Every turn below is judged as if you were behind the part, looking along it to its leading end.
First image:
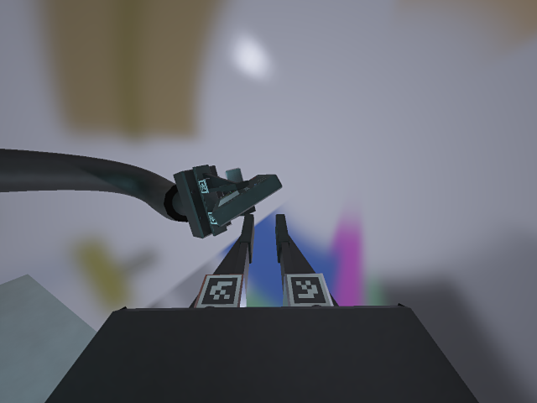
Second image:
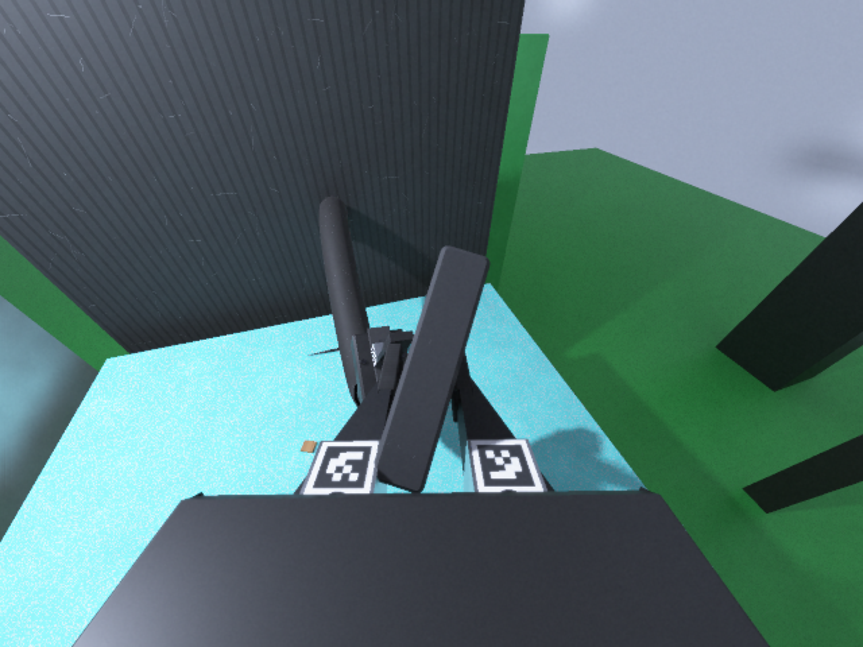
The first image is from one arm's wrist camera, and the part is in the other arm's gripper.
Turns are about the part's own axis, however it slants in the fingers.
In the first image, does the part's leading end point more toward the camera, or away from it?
Toward
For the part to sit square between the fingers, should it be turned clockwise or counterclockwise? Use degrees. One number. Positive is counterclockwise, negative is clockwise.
18
